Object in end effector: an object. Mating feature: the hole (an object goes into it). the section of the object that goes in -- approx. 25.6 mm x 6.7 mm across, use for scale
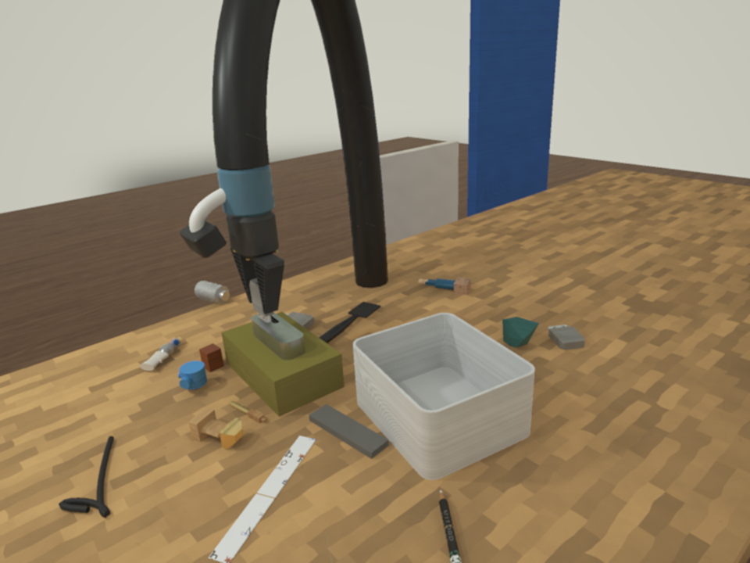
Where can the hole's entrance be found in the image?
(272, 319)

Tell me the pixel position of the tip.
(264, 318)

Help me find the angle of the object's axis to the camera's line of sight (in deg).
66.1 deg

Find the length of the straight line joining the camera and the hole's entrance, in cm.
64.2 cm

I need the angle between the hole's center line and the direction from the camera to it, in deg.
63.8 deg

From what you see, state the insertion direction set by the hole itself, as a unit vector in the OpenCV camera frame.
[0.05, 0.92, 0.38]

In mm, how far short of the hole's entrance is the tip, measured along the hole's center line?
2.4 mm

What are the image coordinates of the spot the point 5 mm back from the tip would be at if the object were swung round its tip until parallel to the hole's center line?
(264, 314)

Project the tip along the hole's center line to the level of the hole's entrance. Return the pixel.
(264, 320)

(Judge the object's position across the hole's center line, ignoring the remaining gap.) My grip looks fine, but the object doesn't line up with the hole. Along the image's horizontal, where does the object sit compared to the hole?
To the left of it.

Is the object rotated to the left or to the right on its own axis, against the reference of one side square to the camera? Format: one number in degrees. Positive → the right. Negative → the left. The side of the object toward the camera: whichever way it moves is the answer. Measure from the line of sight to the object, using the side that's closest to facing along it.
22.1

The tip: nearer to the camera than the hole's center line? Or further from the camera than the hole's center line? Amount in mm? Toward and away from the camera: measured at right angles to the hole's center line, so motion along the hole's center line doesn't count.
Unclear from this view: probably between 5.0 mm nearer and 7.0 mm further. A closer look or another angle would help.
